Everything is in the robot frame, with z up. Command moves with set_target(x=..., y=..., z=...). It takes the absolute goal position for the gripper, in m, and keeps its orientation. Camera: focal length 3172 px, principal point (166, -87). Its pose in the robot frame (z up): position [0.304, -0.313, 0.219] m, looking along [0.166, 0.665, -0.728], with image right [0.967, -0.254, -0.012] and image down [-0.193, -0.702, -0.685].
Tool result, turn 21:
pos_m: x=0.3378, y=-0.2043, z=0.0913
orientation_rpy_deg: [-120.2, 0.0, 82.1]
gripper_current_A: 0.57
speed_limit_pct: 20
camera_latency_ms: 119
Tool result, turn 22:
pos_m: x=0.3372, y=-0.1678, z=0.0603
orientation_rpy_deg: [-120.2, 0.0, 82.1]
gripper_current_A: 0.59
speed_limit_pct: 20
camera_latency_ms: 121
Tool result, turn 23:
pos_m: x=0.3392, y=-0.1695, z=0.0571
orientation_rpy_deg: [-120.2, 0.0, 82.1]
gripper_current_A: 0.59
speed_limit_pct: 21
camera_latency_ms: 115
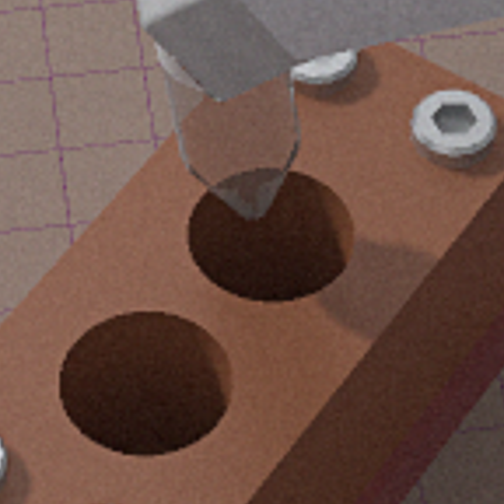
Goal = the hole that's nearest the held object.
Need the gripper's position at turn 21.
x=0.3378, y=-0.2043, z=0.0913
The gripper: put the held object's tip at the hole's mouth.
set_target(x=0.3403, y=-0.1708, z=0.0550)
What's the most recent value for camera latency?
115 ms
